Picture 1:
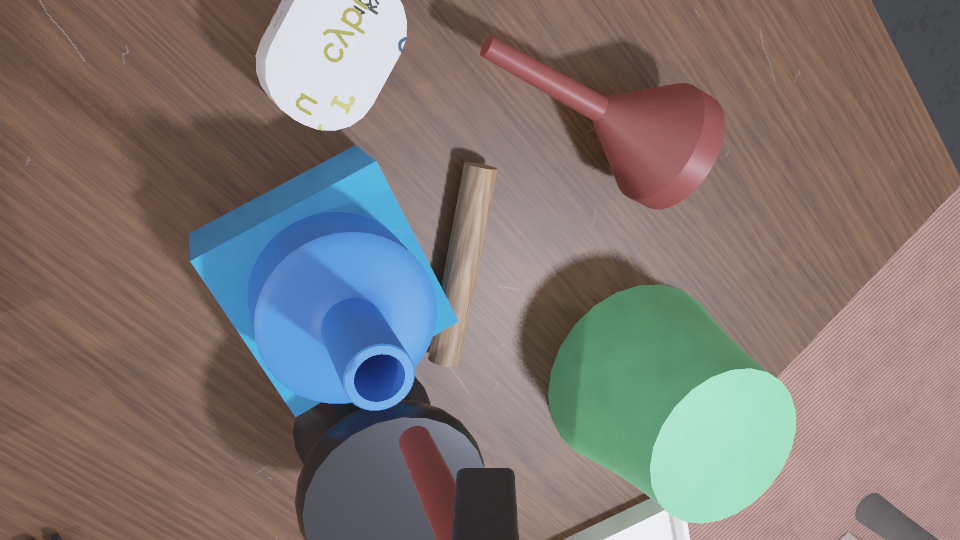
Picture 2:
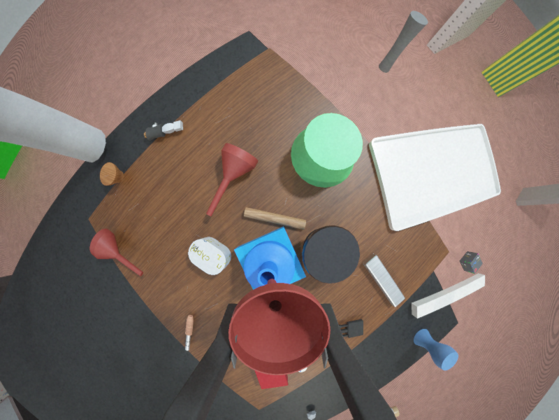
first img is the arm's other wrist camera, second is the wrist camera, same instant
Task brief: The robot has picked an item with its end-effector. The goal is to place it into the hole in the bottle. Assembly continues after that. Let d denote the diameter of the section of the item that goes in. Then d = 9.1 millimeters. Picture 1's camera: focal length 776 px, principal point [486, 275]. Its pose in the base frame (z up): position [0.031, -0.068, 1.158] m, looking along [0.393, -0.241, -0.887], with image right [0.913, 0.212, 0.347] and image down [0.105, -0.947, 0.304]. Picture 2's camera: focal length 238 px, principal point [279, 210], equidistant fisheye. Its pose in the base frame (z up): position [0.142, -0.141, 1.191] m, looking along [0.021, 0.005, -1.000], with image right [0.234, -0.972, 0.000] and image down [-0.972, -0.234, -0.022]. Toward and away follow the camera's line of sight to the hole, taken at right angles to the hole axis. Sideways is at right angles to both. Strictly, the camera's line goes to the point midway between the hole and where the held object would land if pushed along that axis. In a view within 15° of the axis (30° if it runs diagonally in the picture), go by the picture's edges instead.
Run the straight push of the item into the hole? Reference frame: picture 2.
No. Swing the item's back end 4.2 degrees left, pivoting on its leading end. Move the item 4.4 mm left and 3.0 mm farther from the camera. Then push it straight in.
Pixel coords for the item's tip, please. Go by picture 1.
[414, 439]
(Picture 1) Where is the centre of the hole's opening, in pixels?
[379, 378]
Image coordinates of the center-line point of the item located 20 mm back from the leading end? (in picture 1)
[440, 495]
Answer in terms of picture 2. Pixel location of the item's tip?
[271, 283]
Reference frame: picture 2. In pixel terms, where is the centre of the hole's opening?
[267, 278]
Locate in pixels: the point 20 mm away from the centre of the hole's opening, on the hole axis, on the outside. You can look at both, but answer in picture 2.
[266, 284]
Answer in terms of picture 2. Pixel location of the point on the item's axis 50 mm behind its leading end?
[275, 307]
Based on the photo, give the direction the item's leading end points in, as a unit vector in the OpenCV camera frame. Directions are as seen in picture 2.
[-0.07, 0.01, 1.00]
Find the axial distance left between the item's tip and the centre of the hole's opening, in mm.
23.3 mm
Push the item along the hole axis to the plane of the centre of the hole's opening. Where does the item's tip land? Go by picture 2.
[272, 275]
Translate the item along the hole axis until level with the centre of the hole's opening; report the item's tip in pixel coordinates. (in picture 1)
[390, 394]
